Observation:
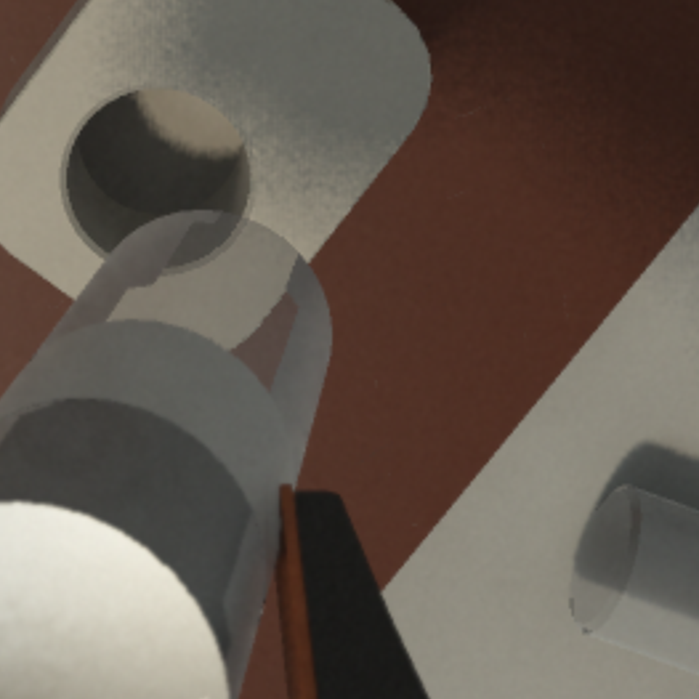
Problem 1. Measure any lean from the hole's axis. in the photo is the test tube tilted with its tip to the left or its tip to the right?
right
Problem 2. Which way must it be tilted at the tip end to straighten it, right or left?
left
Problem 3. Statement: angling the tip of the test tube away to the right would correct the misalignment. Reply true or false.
false
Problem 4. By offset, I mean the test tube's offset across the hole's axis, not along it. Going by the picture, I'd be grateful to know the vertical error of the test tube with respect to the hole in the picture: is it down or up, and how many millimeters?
Up, 2 mm
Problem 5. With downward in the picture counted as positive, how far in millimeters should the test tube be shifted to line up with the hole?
+2 mm
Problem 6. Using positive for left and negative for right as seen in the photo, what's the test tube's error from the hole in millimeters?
-5 mm
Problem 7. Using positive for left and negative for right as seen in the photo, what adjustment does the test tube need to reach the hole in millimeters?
+5 mm
